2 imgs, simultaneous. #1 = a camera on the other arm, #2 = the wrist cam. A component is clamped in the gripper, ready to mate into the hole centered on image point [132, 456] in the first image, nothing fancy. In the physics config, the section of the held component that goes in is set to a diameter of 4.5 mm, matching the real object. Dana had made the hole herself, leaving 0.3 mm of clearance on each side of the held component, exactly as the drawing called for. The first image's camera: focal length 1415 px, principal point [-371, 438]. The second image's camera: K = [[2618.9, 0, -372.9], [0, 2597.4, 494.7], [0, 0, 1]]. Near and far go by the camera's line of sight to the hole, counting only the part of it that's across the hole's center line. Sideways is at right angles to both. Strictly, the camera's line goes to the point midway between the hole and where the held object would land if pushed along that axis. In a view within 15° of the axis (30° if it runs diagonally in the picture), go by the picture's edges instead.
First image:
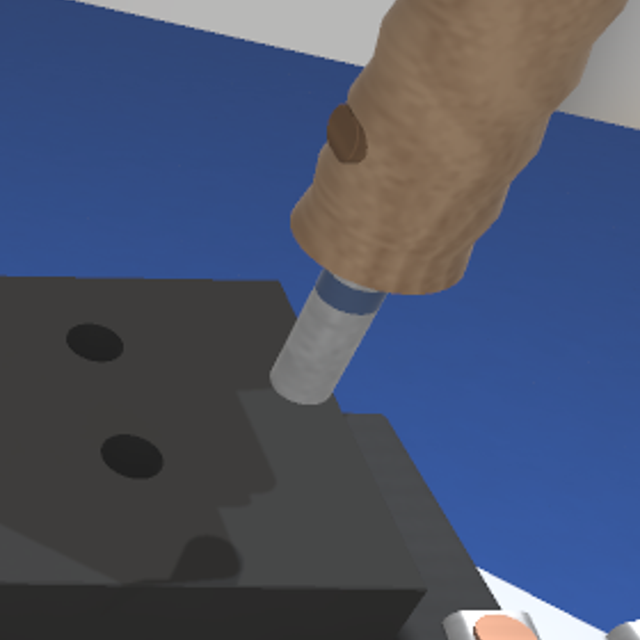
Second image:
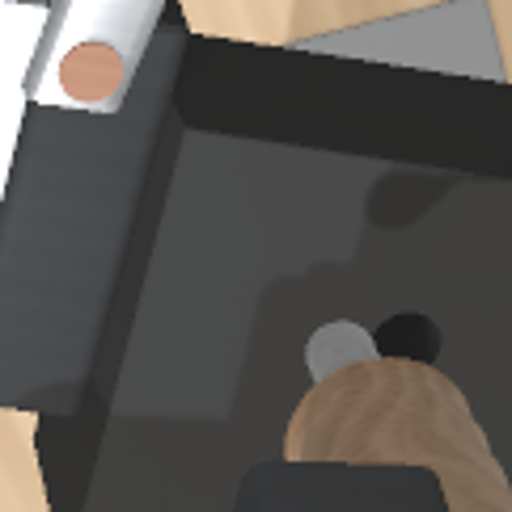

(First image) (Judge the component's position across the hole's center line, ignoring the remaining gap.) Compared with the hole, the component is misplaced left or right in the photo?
Right
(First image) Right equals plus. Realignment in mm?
-9.2 mm
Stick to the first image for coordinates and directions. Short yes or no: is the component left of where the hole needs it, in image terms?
No
